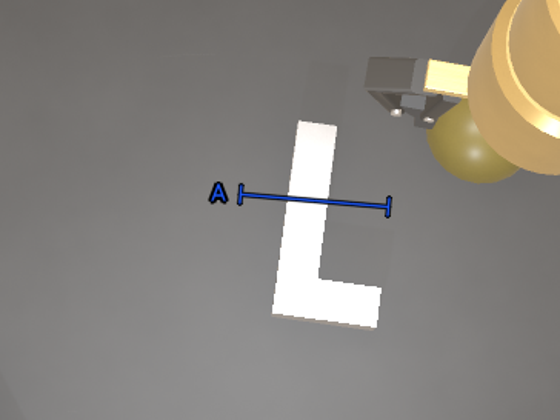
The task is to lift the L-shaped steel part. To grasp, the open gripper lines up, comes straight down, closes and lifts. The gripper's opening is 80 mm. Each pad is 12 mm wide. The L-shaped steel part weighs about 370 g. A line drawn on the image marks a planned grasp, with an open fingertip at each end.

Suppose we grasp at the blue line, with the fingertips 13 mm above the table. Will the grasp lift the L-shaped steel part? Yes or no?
Yes
